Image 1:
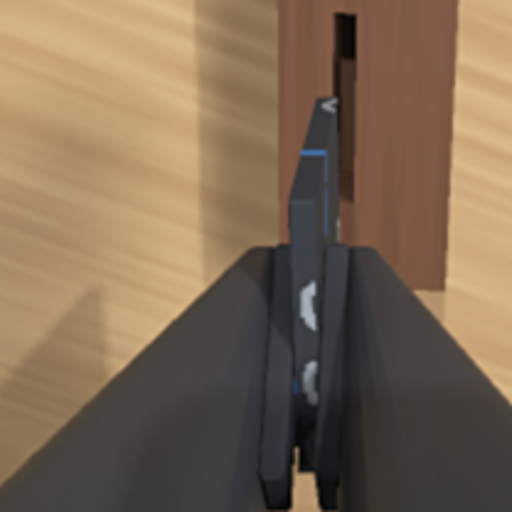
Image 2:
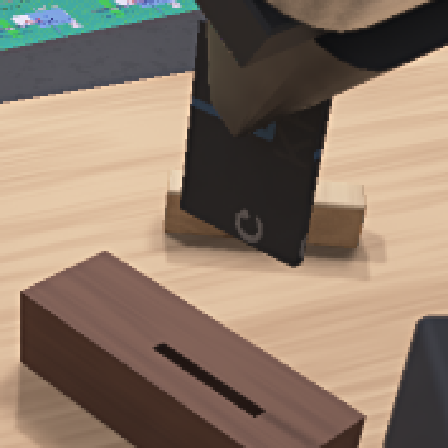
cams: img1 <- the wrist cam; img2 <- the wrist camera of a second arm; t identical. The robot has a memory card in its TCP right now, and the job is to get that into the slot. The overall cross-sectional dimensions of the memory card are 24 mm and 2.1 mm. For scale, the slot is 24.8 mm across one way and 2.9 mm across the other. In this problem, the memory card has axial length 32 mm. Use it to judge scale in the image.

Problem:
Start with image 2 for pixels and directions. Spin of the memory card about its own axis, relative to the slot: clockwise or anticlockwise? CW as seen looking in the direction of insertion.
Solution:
anticlockwise

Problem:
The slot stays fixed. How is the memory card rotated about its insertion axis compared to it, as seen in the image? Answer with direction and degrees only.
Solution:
counterclockwise 2 degrees

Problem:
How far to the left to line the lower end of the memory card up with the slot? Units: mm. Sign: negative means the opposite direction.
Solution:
2

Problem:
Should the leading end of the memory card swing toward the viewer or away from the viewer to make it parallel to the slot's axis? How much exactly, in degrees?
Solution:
away, 2 degrees
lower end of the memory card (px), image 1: [329, 209]
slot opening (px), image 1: [344, 110]
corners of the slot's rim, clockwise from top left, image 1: [333, 12], [357, 13], [354, 203], [331, 202]
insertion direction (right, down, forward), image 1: [0.03, -0.35, 0.93]
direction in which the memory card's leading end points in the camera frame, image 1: [0.00, -0.33, 0.94]
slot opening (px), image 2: [207, 378]
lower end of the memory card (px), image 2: [239, 236]
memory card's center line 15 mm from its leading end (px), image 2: [251, 150]
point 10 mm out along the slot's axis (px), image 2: [213, 333]
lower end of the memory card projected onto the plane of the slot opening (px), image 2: [218, 381]
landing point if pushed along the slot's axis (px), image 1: [350, 124]

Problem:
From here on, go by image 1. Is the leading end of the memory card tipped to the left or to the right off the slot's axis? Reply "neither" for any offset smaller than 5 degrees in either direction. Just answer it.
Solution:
neither

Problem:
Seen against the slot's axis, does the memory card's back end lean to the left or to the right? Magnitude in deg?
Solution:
right, 1 degree
